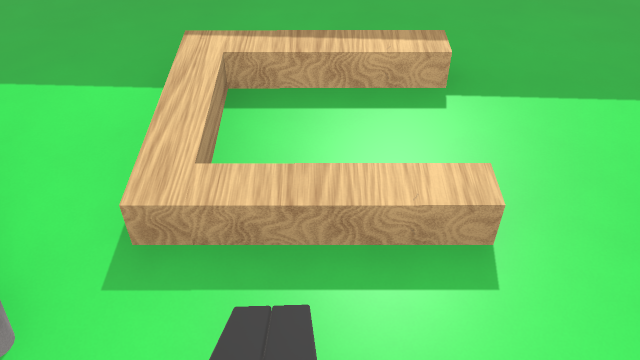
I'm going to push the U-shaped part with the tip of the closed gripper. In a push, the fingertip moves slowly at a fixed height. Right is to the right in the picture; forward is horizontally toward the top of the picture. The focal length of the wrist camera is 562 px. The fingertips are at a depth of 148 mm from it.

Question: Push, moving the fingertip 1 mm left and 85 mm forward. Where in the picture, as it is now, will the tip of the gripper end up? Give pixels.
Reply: [285, 135]

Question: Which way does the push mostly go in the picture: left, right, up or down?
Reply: up

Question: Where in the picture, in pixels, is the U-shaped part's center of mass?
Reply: [284, 120]

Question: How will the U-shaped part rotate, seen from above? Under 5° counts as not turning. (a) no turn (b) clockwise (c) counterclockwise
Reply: a
